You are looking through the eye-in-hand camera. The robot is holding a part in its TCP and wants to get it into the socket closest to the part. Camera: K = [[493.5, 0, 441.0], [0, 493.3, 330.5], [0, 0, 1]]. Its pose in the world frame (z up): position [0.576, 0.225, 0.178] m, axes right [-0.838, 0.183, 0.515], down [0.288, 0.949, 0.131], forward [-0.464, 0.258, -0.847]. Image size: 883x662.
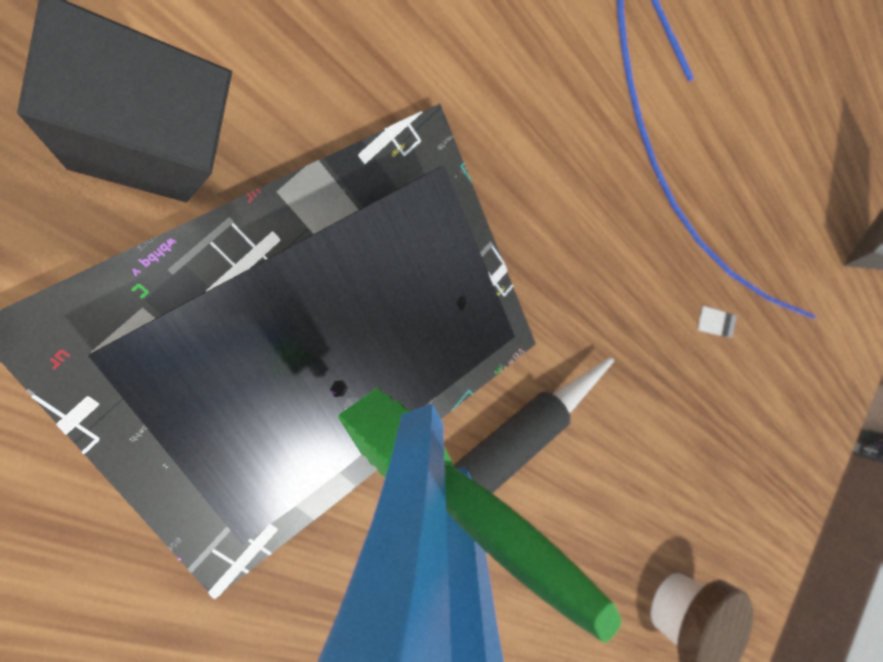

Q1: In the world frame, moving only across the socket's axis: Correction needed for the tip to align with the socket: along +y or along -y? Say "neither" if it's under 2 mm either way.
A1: neither
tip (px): [351, 405]
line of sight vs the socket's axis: 24 degrees
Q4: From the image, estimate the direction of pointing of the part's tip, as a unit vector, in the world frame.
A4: [-0.03, -0.01, -1.00]
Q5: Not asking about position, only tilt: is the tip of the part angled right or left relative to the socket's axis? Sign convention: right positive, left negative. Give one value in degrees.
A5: 2
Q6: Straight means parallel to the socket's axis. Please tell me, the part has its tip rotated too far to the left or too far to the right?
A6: Too far to the right.
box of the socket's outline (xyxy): [330, 380, 347, 397]
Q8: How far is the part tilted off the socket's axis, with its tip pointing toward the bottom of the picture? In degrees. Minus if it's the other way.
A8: -1
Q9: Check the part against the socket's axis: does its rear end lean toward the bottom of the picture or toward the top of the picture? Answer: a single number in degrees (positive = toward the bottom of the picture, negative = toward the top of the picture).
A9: 1
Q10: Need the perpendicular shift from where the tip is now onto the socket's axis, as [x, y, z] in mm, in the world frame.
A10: [-1.3, -1.0, 0.0]
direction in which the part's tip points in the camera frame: [-0.49, -0.15, 0.86]
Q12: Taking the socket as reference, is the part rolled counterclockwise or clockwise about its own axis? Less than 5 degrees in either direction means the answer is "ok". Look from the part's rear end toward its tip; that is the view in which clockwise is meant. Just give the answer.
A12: ok
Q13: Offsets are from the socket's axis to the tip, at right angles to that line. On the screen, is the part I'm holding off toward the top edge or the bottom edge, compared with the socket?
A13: bottom
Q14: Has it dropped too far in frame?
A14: Yes
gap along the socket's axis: 12.1 mm
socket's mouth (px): [339, 388]
